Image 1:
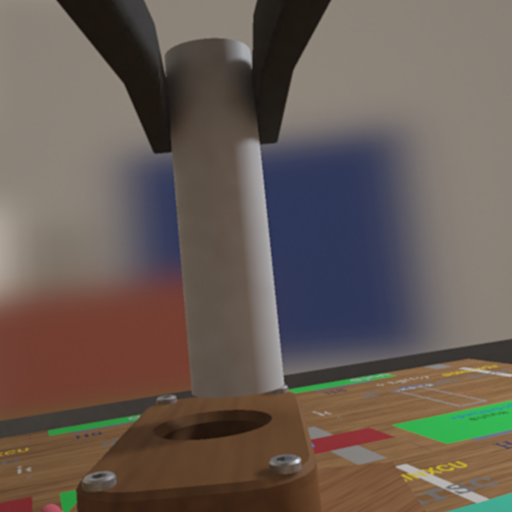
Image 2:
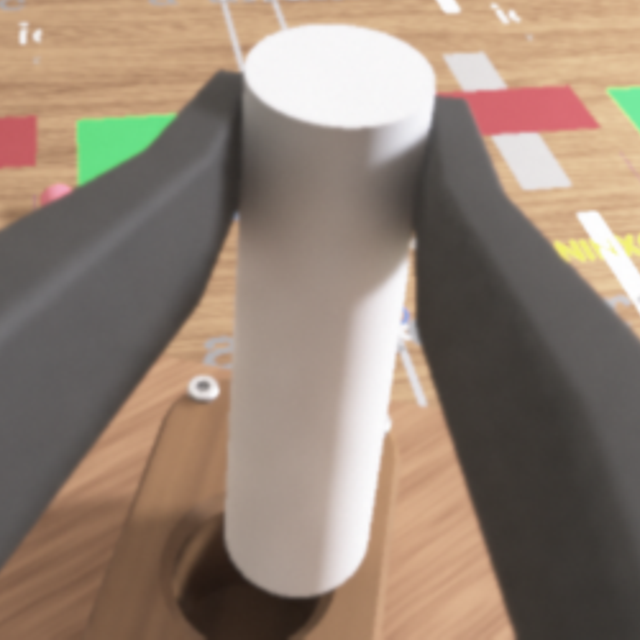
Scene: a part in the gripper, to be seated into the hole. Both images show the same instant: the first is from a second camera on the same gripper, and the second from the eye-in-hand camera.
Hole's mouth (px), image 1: (212, 423)
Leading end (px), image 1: (238, 388)
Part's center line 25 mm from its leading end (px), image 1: (228, 280)
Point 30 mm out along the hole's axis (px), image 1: (201, 289)
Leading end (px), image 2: (295, 528)
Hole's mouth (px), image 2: (249, 566)
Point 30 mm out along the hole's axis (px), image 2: (257, 431)
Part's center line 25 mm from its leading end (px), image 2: (306, 413)
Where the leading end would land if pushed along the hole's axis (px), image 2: (293, 555)
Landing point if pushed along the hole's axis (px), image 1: (240, 417)
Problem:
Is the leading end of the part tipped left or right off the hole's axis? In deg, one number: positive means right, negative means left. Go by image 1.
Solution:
0.0
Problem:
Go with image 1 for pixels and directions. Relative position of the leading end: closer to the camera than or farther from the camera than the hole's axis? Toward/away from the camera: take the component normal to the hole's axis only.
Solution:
Farther
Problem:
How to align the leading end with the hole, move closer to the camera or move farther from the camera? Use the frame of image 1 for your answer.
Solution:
Closer
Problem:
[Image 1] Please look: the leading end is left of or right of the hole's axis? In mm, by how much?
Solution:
6.5 mm right
